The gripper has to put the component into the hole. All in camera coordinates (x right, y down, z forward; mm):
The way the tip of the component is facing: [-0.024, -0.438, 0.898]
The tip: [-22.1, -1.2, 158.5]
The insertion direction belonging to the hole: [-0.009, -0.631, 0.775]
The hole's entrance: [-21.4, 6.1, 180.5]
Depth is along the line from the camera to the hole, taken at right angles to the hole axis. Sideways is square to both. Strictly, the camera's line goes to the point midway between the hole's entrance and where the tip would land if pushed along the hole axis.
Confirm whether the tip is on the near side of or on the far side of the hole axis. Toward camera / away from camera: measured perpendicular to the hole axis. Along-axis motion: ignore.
Near side
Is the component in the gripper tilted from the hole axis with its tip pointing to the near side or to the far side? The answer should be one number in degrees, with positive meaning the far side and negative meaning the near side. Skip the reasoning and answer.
13.1
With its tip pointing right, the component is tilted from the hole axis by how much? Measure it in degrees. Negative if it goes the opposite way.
1.6
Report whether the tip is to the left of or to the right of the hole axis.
Left
